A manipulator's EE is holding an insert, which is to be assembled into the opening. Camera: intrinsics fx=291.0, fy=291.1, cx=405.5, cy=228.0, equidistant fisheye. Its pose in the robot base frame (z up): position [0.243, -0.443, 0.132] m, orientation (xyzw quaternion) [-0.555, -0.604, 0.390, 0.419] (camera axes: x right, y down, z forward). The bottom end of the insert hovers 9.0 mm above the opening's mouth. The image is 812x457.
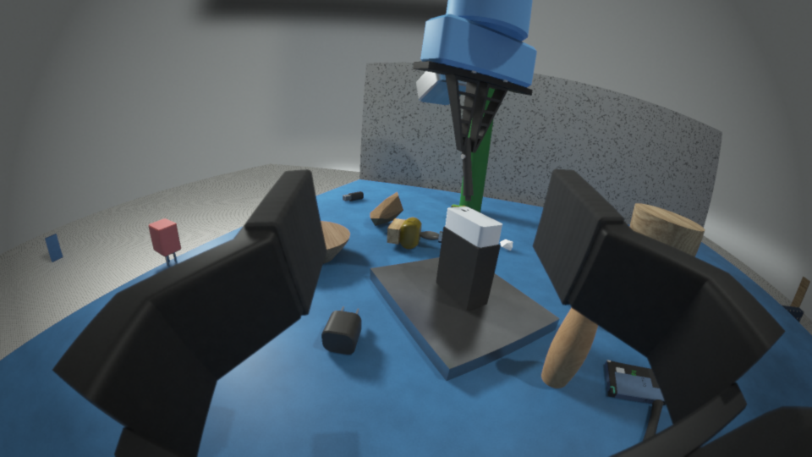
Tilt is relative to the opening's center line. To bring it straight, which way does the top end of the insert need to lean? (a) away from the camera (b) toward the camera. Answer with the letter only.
b

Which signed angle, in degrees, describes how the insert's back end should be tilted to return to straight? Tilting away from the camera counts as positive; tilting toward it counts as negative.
-11°

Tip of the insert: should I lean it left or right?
Left.

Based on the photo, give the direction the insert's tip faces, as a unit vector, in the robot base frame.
[0.21, 0.12, -0.97]

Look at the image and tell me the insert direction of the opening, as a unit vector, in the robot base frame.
[0.00, 0.00, -1.00]

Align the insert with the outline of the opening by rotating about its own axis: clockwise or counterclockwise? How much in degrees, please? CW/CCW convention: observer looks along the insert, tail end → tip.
Hard to tell from this view: somewhere between 56 degrees clockwise and 25 degrees counterclockwise. I'd look again from closer, or from another side.

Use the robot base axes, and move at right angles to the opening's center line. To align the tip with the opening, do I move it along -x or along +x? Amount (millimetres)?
Can't tell exactly from this view: somewhere between 4.0 mm -x and 8.0 mm +x. A closer look or another angle would help.

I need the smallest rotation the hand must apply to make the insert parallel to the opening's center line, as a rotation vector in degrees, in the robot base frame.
[-7, 12, 0]

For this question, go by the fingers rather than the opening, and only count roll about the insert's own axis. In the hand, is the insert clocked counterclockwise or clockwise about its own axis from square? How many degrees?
Unclear from this view: somewhere between 50 degrees clockwise and 32 degrees counterclockwise. I'd look again from closer, or from another side.
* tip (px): (468, 201)
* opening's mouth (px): (463, 210)
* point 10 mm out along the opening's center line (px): (465, 199)
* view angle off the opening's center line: 75 degrees
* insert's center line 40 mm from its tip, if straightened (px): (474, 155)
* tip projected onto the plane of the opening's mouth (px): (466, 210)
